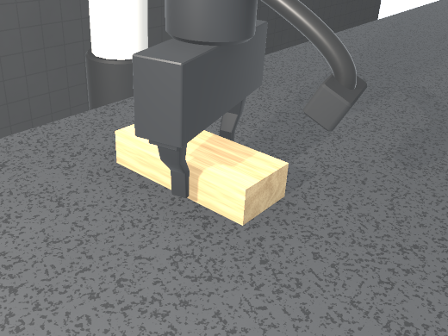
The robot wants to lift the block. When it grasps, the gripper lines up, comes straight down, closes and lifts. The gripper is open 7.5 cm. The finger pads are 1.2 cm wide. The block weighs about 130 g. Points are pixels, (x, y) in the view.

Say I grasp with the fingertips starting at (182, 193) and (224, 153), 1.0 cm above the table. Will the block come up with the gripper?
Yes
